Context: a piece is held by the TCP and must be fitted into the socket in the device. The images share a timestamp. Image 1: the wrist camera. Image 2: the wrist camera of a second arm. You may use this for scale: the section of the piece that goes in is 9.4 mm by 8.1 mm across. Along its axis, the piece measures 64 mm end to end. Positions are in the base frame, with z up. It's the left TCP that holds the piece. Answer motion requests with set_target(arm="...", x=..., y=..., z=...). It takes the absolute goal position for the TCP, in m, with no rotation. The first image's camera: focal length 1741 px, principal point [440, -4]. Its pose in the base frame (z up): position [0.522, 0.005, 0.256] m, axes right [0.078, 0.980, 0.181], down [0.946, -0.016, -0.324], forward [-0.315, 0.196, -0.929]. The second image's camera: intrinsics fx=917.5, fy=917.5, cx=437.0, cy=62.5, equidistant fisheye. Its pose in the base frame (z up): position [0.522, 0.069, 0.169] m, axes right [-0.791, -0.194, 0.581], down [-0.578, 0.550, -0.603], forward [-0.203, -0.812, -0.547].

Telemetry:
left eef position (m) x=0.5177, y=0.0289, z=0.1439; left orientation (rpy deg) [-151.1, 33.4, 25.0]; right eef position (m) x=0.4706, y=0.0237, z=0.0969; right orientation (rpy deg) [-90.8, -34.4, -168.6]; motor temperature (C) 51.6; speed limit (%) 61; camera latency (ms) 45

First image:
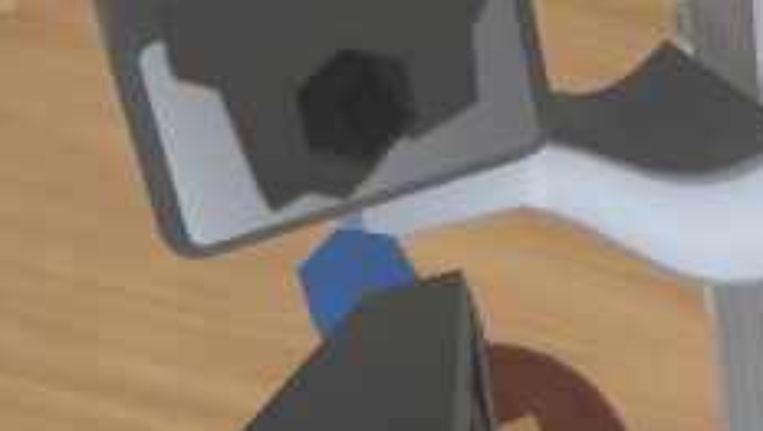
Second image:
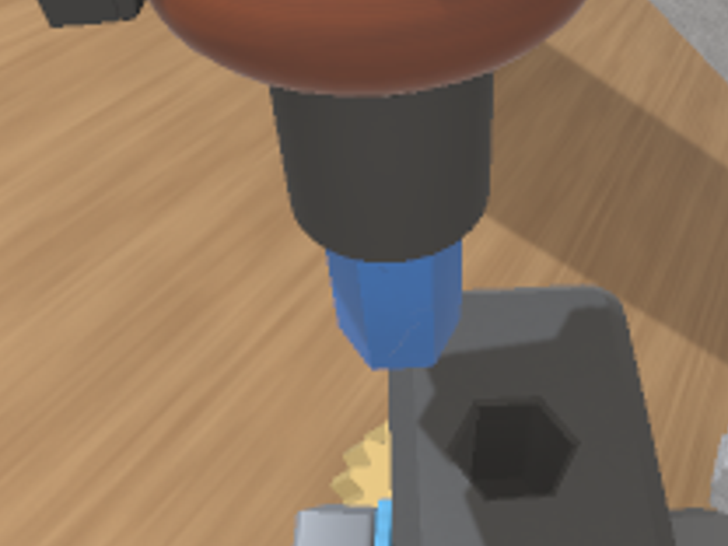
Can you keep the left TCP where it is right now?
set_target(arm="left", x=0.5177, y=0.0289, z=0.1439)
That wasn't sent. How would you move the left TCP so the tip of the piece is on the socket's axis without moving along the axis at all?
set_target(arm="left", x=0.5092, y=0.0317, z=0.1495)
